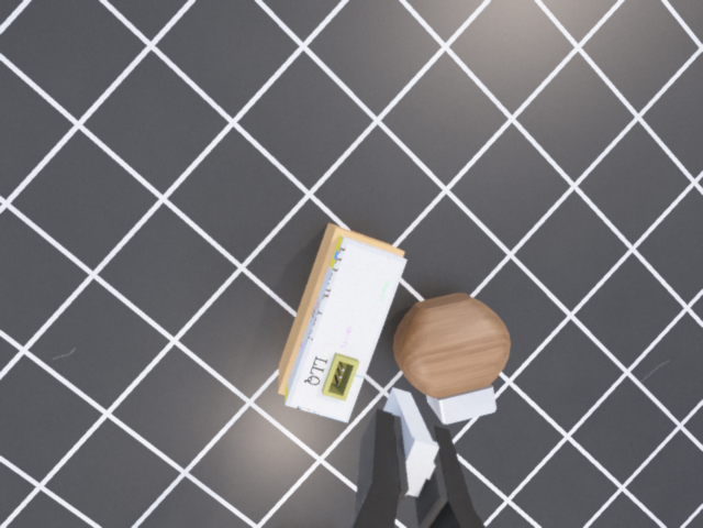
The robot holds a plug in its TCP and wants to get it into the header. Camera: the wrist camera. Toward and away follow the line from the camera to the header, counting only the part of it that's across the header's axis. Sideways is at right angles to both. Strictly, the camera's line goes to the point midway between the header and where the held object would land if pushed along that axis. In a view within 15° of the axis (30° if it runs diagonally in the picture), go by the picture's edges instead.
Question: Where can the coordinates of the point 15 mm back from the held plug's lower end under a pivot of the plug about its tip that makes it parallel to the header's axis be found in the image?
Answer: [405, 431]
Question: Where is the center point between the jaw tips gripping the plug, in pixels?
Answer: [404, 434]
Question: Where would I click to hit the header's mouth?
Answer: [341, 378]
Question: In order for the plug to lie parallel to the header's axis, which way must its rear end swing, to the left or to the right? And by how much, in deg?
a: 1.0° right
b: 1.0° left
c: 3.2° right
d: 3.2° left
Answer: c
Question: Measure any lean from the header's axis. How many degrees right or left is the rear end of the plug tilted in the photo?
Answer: 3.2° left.
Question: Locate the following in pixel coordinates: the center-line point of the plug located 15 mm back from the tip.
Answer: [404, 436]
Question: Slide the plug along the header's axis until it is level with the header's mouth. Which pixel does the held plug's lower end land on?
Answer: [367, 357]
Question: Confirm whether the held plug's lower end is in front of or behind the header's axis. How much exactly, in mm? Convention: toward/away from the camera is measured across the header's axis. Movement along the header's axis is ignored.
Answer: 4 mm in front
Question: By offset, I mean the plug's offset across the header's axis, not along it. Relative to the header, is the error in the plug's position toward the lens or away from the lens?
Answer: Toward the lens
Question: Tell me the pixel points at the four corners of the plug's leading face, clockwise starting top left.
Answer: [392, 387], [410, 392], [395, 428], [377, 423]
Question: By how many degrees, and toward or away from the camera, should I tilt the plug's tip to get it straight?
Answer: 3.9 degrees, away from the camera.
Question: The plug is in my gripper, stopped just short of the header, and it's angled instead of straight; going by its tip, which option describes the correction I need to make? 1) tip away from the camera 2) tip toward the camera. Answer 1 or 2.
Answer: 1
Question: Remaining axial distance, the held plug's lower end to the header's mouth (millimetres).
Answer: 47 mm
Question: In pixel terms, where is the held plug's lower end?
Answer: [393, 408]
